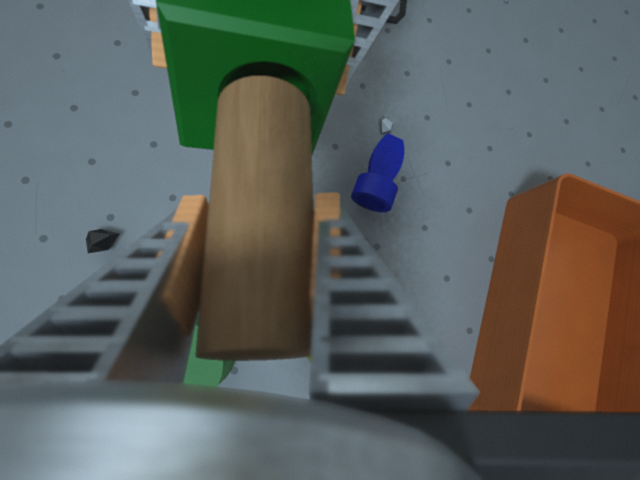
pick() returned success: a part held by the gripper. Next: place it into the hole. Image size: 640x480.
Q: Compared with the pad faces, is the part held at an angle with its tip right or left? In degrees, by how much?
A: Left, 3 degrees
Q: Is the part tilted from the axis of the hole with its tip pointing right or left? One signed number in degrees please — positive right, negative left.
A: 1
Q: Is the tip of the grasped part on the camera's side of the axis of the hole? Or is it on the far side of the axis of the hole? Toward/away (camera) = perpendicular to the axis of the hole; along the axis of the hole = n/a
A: Camera's side
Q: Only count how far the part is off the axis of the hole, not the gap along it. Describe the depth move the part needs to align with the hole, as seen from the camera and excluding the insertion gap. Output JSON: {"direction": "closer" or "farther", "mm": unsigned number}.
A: {"direction": "farther", "mm": 7.6}
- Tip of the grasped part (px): [264, 112]
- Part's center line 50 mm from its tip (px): [259, 305]
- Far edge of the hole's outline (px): [267, 129]
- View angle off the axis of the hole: 47 degrees
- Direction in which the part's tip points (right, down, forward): [-0.04, -0.92, 0.38]
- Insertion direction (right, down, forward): [-0.05, -0.92, 0.38]
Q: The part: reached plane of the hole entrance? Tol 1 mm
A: No
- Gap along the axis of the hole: 10.6 mm
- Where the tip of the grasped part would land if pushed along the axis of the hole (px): [265, 81]
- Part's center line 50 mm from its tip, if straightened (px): [262, 304]
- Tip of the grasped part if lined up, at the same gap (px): [268, 131]
